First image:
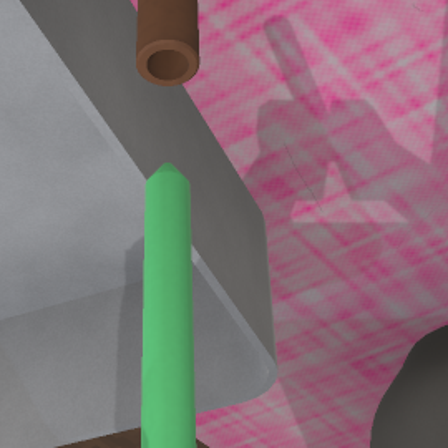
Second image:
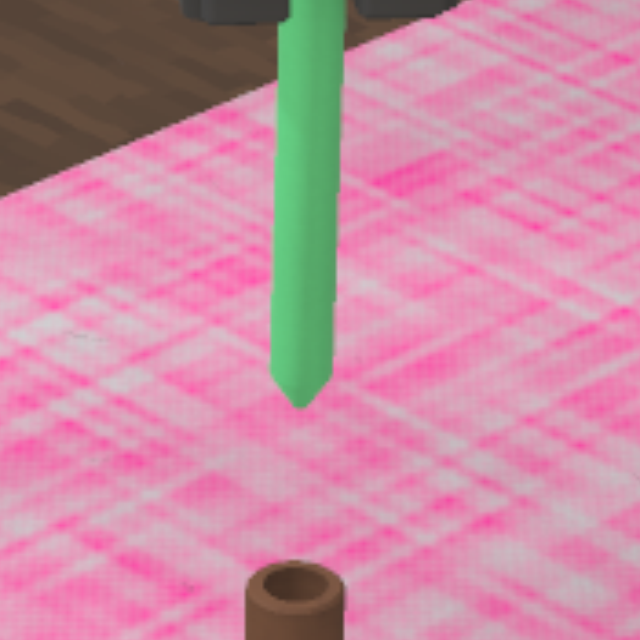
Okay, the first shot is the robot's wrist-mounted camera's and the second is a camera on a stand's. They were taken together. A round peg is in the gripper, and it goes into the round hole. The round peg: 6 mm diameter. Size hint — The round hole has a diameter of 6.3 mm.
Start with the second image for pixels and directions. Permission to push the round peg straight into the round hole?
Yes. It's lined up and straight, so guide it straight in.
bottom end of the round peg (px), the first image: [167, 166]
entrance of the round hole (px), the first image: [167, 65]
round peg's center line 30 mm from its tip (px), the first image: [168, 364]
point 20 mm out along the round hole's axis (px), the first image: [167, 166]
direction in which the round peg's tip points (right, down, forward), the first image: [0.00, -0.65, 0.76]
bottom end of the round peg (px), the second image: [300, 404]
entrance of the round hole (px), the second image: [295, 584]
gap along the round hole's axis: 20.1 mm
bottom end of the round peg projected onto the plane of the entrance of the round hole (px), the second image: [295, 583]
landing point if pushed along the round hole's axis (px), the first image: [167, 64]
